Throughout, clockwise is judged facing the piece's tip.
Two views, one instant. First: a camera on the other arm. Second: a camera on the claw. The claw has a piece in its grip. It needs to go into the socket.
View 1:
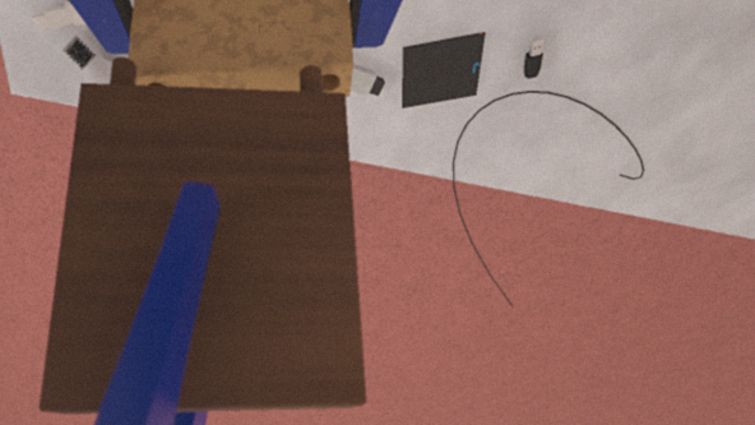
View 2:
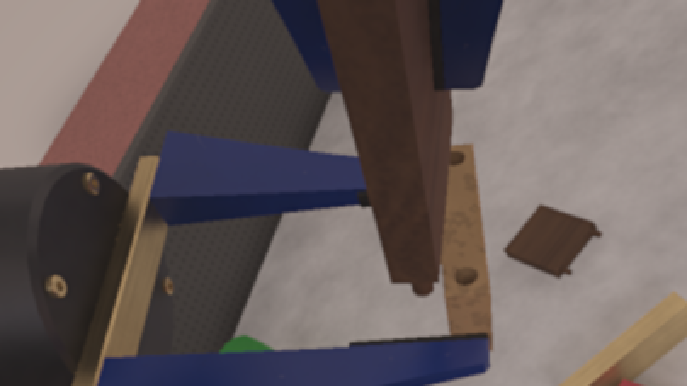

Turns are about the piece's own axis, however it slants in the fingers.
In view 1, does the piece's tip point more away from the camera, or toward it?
away
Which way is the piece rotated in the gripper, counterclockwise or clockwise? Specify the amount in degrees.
4° counterclockwise
